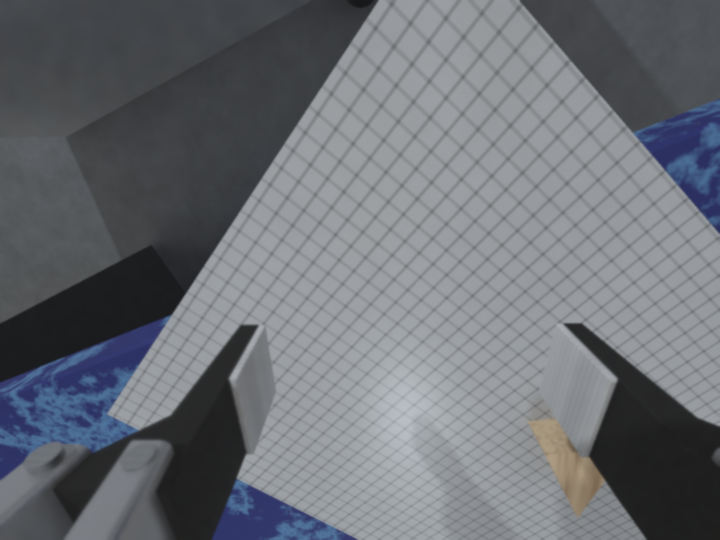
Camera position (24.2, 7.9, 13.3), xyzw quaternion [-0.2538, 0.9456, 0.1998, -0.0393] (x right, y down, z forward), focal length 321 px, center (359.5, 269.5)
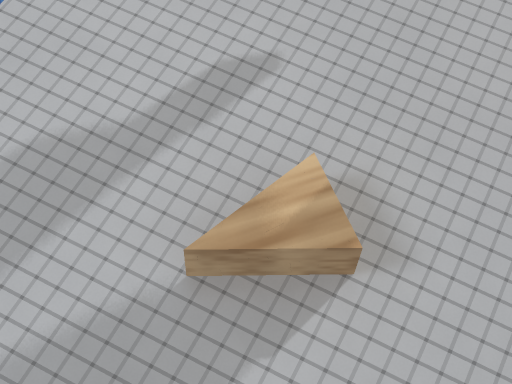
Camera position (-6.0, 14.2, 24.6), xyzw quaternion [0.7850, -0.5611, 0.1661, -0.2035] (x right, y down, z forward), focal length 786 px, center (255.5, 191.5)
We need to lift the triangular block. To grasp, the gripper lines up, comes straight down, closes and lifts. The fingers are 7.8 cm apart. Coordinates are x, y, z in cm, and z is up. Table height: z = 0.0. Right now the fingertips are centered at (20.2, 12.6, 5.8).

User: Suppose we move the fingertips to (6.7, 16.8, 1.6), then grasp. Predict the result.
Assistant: It's held firmly, and lifts cleanly.
